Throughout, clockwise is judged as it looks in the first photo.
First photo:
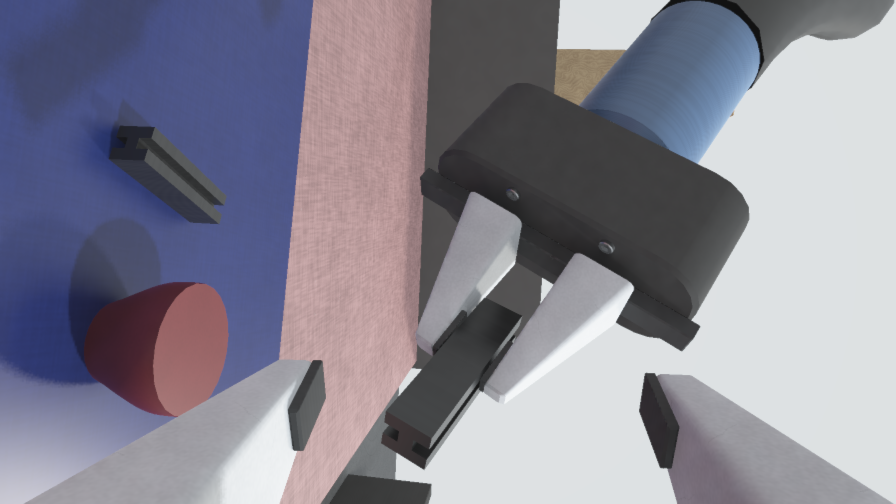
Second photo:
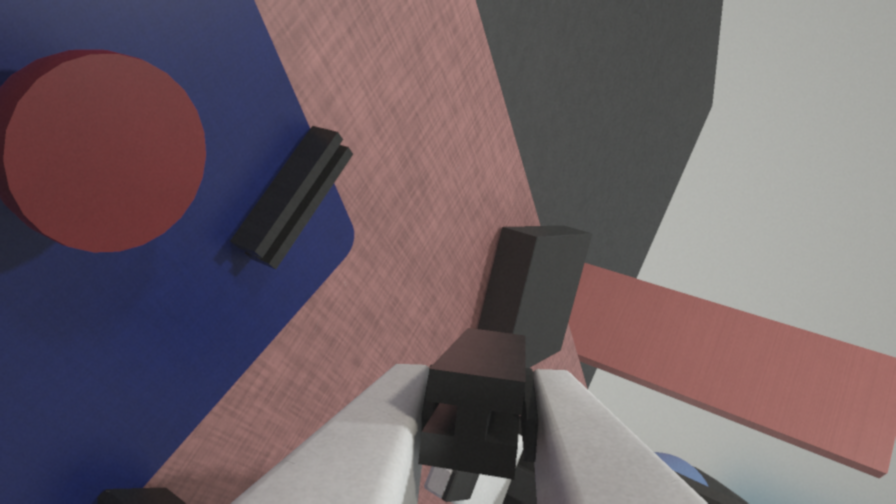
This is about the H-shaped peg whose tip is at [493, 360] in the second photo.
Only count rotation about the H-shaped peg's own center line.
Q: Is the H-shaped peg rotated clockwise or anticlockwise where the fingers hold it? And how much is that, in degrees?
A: Anticlockwise, 5°

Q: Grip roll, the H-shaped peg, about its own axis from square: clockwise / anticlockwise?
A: Anticlockwise
